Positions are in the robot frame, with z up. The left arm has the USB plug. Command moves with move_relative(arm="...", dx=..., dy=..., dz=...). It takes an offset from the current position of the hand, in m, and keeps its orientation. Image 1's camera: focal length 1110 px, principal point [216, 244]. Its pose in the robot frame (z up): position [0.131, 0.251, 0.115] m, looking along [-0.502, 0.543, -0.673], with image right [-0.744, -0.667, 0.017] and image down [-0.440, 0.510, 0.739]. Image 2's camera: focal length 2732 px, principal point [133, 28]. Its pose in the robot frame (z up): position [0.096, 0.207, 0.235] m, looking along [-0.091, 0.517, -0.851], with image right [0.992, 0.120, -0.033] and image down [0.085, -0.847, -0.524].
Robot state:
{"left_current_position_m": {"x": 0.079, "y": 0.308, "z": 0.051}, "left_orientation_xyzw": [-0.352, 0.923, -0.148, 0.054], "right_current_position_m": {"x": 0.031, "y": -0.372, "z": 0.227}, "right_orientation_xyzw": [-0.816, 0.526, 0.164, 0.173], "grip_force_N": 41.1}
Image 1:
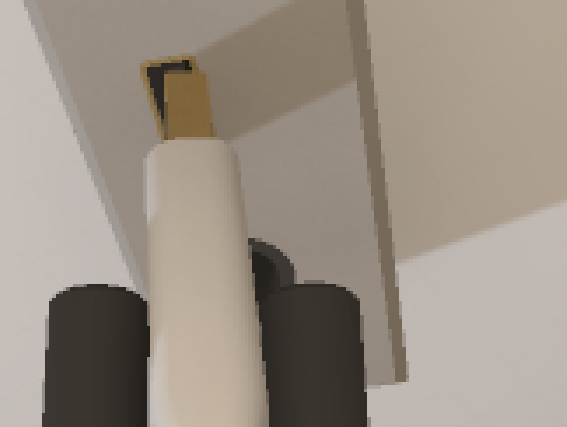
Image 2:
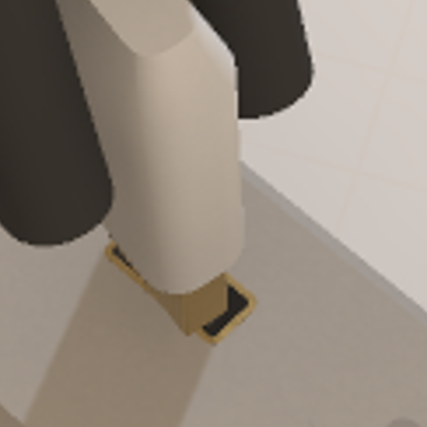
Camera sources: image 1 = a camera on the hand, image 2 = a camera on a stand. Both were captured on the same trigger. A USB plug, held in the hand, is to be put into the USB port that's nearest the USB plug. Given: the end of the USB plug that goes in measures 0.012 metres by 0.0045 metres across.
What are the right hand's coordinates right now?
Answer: {"x": 0.031, "y": -0.372, "z": 0.227}

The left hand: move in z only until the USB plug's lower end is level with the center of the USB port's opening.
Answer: move_relative(arm="left", dx=0.000, dy=0.000, dz=0.000)

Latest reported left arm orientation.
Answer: [-0.352, 0.923, -0.148, 0.054]
